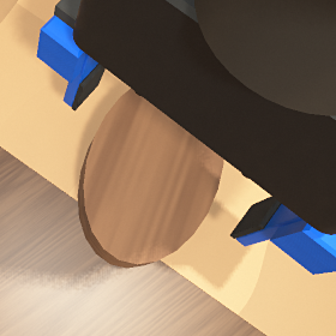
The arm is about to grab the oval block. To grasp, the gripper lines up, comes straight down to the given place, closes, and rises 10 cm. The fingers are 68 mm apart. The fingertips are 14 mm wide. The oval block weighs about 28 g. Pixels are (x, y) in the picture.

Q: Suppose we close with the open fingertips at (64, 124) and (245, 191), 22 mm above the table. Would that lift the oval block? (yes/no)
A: no
